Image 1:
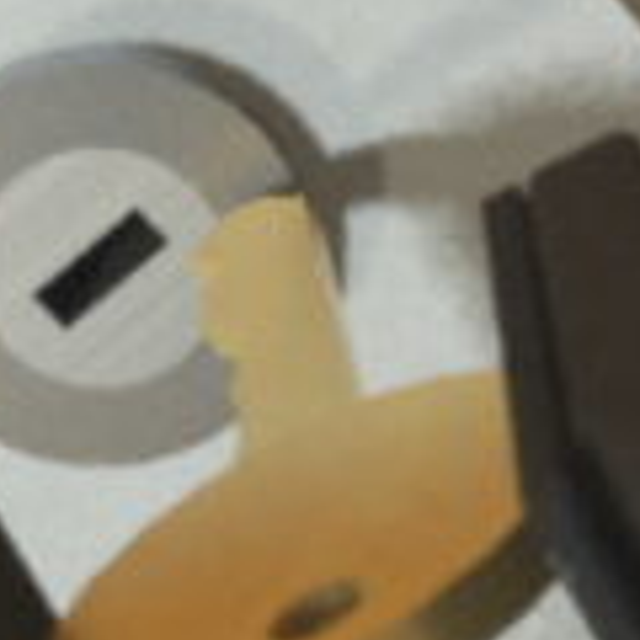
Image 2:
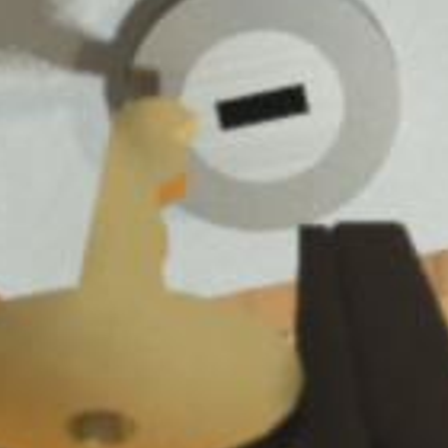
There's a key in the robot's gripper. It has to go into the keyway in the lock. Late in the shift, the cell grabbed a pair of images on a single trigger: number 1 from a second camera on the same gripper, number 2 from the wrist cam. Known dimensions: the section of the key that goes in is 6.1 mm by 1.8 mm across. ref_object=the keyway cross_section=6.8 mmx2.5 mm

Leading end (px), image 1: [250, 223]
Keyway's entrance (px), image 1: [100, 268]
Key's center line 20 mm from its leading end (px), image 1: [279, 365]
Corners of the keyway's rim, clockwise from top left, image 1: [30, 295], [136, 205], [171, 242], [65, 331]
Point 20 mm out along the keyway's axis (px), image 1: [89, 425]
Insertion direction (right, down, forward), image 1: [-0.02, -0.29, 0.96]
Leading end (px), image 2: [158, 109]
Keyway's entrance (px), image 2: [262, 107]
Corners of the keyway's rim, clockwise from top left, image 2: [213, 101], [303, 82], [310, 112], [220, 131]
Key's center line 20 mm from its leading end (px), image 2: [138, 224]
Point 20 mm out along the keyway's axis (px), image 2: [271, 220]
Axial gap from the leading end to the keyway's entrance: 2.2 mm
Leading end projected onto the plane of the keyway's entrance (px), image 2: [158, 97]
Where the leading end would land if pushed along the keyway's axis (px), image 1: [249, 208]
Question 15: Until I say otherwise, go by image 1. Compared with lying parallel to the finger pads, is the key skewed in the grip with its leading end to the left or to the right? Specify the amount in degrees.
5° left
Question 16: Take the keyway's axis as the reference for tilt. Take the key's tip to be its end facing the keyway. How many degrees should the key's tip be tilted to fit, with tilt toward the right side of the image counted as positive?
3°
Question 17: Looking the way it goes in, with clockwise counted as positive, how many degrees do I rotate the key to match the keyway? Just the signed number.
-13
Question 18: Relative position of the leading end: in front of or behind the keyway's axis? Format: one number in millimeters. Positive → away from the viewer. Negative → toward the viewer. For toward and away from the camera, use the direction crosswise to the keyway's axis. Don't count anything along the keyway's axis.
-3.2
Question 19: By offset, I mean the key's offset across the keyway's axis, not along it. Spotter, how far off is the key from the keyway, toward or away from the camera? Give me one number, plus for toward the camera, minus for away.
+3.2 mm
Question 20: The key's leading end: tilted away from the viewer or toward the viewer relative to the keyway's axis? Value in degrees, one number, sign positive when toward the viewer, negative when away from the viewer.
-2
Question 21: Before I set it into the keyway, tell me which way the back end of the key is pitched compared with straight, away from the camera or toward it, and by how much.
Toward the camera by 2°
